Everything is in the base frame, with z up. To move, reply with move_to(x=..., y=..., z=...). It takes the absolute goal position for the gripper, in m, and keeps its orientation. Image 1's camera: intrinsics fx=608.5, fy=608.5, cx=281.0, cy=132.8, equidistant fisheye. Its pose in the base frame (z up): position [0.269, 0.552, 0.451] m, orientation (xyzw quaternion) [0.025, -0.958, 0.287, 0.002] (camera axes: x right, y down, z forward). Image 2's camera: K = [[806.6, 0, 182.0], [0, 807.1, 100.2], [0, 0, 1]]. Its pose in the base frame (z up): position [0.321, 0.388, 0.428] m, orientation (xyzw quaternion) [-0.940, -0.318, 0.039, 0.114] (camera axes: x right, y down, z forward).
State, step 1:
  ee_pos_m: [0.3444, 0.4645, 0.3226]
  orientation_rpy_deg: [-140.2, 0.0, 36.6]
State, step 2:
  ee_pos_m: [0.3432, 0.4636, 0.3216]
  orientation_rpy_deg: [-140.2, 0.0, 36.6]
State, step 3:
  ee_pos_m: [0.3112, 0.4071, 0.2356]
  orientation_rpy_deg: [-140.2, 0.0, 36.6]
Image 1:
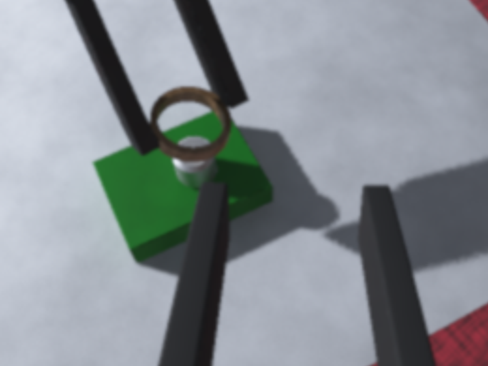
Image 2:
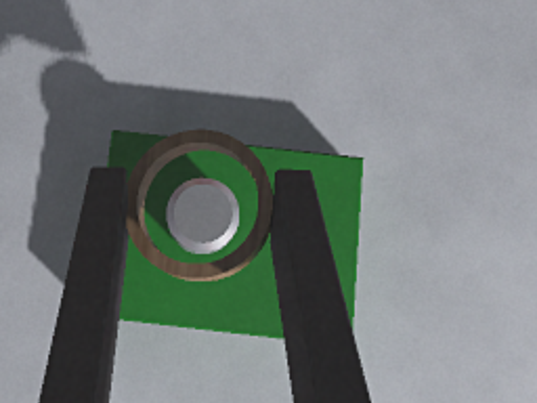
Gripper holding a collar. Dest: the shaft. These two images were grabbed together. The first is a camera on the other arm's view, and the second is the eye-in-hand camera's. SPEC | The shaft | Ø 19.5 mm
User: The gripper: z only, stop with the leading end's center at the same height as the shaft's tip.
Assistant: move_to(x=0.3112, y=0.4071, z=0.2175)

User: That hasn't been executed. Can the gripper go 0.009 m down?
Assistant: move_to(x=0.3112, y=0.4071, z=0.2266)

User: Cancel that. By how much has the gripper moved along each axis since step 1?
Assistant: [-0.0332, -0.0574, -0.0870]

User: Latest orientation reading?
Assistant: [-140.2, 0.0, 36.6]
